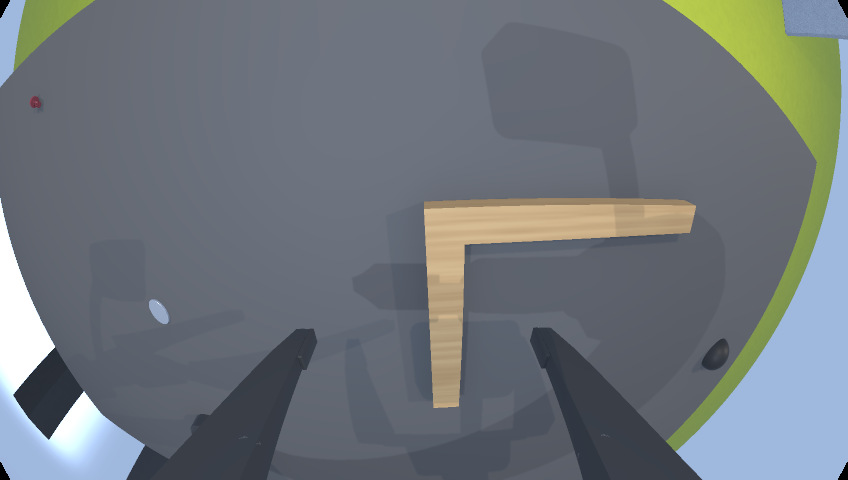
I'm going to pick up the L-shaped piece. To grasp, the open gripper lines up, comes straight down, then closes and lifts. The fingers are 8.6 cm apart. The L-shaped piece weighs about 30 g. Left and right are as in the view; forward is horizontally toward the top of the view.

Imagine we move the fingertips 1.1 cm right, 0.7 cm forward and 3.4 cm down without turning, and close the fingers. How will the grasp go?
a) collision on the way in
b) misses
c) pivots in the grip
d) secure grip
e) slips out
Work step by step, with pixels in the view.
Open fingertips: (354, 277) and (533, 275)
Their height above the table: 0.7 cm
Way in: clear.
The fingers overlap it by 0.4 cm from their tips.
Width at the pads: 1.6 cm
Once gripped, the pads press on it head-on.
Weight: about 30 g
Center of mass: (524, 275), 4.0 cm horizontally from the middle of where it's gripped
The pads can hold that.
Answer: d
